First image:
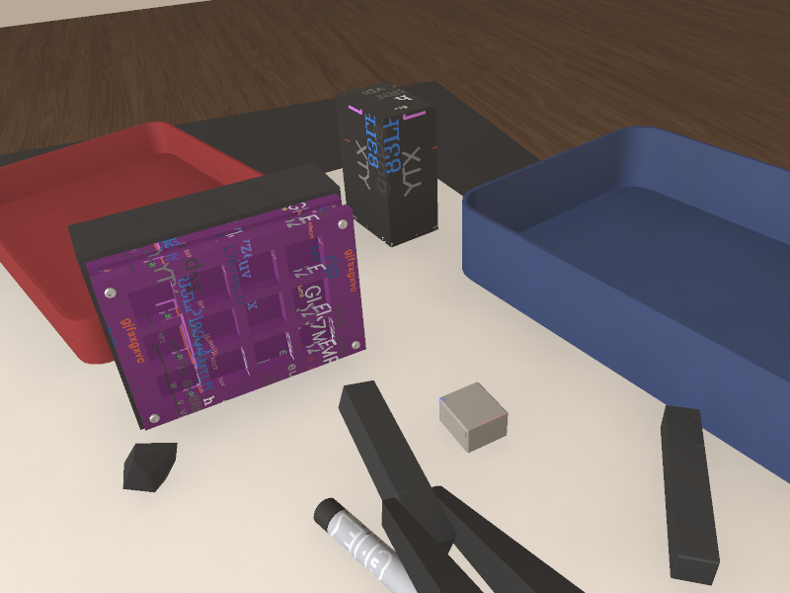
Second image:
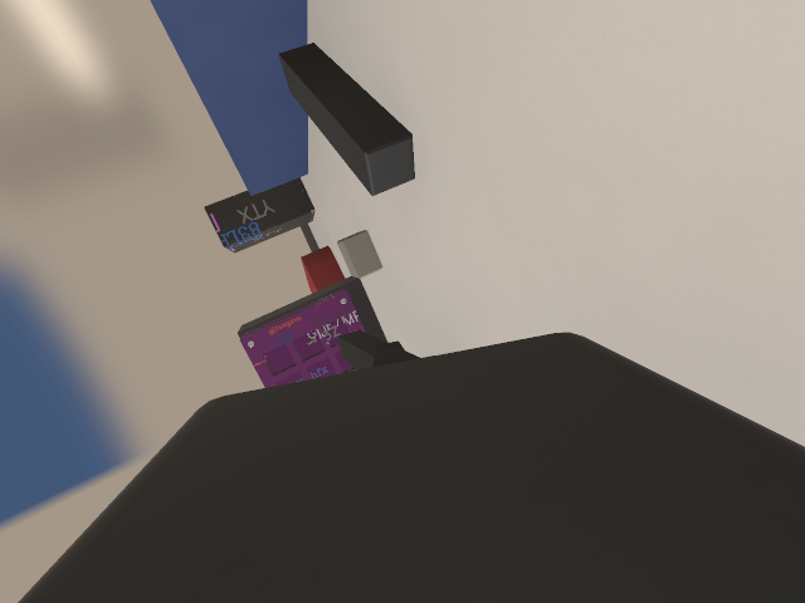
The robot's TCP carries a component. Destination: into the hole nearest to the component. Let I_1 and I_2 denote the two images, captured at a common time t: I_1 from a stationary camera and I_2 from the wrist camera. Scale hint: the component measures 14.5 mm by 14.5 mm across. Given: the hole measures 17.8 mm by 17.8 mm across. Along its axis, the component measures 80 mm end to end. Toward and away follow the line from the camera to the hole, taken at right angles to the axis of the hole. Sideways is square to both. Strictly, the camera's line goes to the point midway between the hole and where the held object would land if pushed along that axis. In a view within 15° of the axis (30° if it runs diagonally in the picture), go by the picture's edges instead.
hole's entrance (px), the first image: [317, 336]
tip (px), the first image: [355, 393]
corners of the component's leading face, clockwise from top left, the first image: [344, 385], [371, 380], [366, 400], [339, 405]
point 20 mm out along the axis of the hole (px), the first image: [334, 359]
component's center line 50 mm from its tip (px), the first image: [402, 485]
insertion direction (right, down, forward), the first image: [-0.46, -0.49, 0.74]
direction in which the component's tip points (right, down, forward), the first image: [-0.41, -0.64, 0.65]
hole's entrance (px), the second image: [337, 332]
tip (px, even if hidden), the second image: [350, 344]
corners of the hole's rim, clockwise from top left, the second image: [321, 326], [343, 316], [353, 337], [331, 348]
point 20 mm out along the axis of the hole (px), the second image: [341, 337]
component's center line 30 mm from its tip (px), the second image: [369, 354]
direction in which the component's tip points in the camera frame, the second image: [-0.44, -0.10, 0.89]
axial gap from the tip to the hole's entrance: 43.4 mm
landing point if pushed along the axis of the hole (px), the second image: [340, 330]
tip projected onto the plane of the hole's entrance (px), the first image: [318, 340]

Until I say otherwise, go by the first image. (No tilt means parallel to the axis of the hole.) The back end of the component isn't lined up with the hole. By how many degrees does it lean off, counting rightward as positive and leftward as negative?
-7°

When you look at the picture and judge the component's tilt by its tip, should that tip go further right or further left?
The tip should go further left.

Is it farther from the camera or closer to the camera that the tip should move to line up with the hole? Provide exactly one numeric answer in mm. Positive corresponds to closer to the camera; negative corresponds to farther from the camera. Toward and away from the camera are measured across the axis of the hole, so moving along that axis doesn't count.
2.3

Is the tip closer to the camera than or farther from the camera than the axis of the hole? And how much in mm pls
farther, 2.3 mm

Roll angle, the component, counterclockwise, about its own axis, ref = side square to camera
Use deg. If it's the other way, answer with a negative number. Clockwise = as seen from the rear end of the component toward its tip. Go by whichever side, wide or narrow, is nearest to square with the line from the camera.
-28

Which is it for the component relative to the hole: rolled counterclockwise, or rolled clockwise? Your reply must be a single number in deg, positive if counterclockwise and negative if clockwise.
-12

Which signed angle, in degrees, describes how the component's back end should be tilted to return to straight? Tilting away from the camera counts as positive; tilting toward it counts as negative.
-8°

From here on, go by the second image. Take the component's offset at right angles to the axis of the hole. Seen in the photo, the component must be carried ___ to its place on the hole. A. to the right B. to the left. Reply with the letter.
B

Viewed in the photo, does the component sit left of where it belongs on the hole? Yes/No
No
